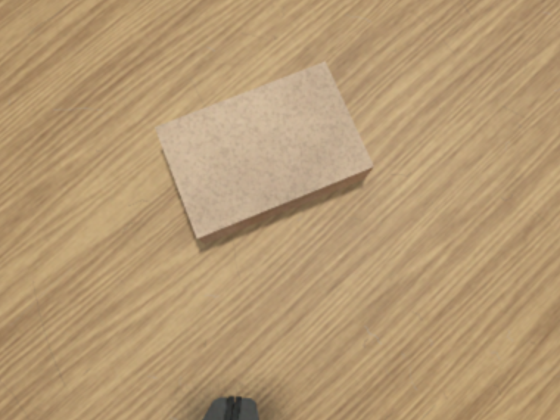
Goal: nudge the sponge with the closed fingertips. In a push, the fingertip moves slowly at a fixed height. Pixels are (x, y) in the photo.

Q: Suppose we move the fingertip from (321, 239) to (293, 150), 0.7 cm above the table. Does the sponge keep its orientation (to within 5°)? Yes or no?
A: No
